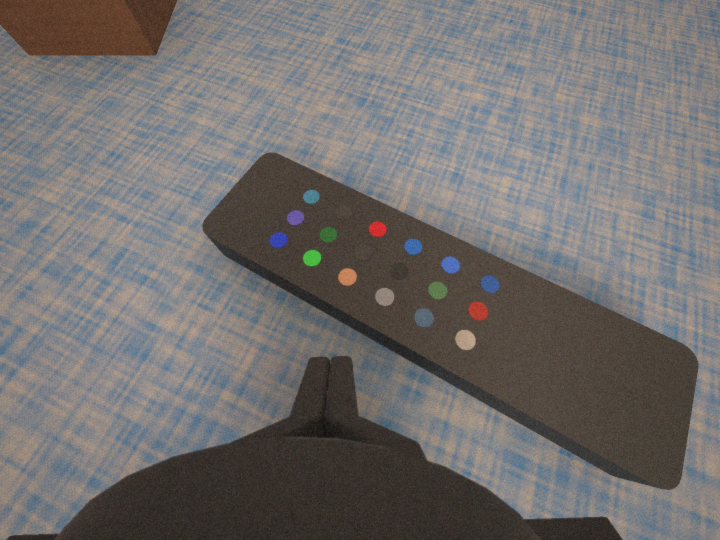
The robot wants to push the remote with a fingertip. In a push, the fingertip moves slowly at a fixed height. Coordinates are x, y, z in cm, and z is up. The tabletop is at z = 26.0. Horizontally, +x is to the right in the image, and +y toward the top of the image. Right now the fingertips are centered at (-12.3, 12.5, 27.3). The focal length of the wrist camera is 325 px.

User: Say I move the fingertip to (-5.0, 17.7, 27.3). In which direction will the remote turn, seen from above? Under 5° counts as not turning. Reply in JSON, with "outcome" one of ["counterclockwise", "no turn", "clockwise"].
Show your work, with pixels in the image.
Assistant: The push goes from (331, 384) to (512, 252).
In the image, it goes mostly right.
The center of mass is at (423, 294).
The push's line passes below the center of mass.
Pushing right, below the center of mass, turns it counterclockwise.
Answer: {"outcome": "counterclockwise"}

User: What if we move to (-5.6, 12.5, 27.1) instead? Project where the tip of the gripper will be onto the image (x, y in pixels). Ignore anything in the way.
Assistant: (519, 384)

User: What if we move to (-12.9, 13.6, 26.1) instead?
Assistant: (319, 355)

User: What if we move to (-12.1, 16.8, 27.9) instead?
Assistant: (340, 264)

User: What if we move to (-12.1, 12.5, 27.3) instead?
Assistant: (336, 382)

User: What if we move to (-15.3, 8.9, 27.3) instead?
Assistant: (231, 506)
